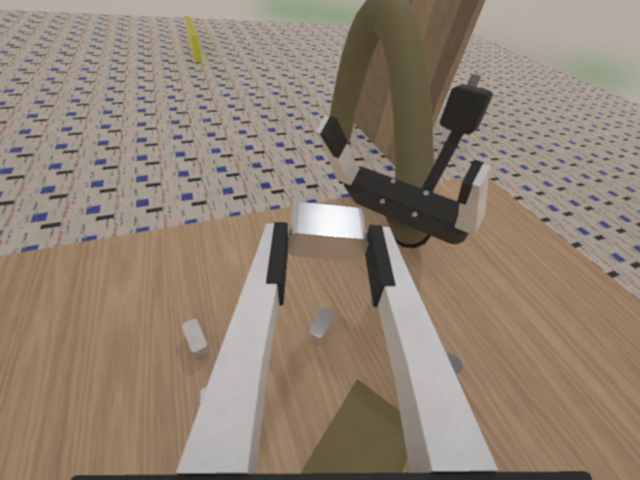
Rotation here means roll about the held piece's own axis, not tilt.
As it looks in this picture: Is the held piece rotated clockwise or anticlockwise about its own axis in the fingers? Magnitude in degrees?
Clockwise, 5°
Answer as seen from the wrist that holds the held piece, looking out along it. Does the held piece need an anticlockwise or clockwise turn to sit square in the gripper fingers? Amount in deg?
Anticlockwise, 5°
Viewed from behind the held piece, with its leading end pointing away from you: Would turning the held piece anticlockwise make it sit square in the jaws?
Yes
